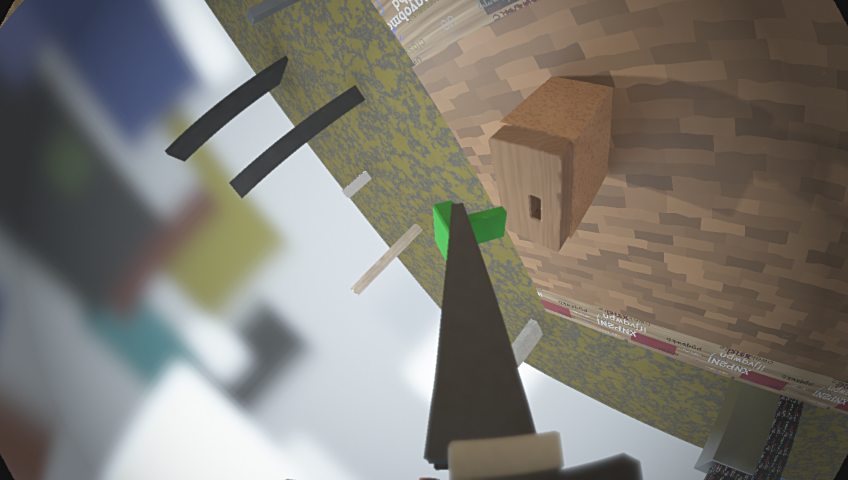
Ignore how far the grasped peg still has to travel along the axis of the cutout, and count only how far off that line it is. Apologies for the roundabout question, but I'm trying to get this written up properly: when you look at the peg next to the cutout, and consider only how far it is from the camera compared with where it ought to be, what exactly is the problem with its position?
It's too close to the camera

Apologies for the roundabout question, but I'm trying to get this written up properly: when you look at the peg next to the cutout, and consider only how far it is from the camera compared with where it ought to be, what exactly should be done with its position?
Move it farther from the camera

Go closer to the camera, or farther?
Farther.

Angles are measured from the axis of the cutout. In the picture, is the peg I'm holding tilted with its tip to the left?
No

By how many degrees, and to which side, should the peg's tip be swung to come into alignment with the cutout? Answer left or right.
31 degrees, left

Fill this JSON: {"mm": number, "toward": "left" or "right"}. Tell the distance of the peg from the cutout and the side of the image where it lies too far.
{"mm": 10, "toward": "left"}

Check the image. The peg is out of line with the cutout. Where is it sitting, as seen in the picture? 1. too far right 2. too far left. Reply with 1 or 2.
2
